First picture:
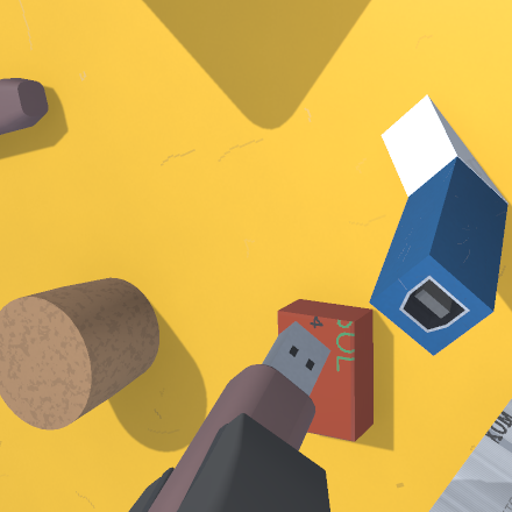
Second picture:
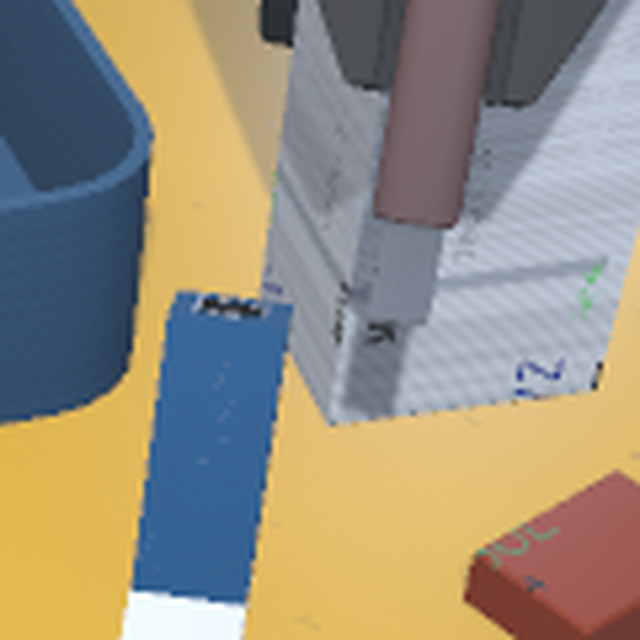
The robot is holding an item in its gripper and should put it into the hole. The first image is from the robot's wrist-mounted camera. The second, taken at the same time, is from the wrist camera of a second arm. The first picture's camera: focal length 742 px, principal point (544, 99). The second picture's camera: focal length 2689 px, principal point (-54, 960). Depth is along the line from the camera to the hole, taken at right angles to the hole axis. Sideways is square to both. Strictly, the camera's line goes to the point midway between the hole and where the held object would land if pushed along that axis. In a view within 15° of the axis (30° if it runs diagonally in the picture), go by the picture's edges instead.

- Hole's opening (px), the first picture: (431, 307)
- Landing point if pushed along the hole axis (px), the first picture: (307, 330)
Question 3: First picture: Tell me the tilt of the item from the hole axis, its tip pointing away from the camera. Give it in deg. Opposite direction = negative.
0.9
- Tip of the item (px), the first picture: (299, 345)
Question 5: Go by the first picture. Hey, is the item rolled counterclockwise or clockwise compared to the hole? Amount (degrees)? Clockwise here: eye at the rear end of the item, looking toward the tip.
0.1° clockwise
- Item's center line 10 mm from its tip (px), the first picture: (277, 388)
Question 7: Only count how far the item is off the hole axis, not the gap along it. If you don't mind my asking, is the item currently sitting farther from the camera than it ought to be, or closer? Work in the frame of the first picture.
farther
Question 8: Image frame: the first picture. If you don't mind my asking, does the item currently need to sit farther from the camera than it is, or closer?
closer
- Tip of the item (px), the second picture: (398, 315)
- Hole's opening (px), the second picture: (231, 308)
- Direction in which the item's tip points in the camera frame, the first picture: [0.05, -0.37, 0.93]
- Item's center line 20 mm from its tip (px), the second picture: (427, 145)
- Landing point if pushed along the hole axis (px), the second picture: (392, 348)
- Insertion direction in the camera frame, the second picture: [-0.10, 0.90, 0.43]
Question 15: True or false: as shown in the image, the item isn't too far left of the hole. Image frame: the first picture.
False
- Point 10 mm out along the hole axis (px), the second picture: (243, 227)
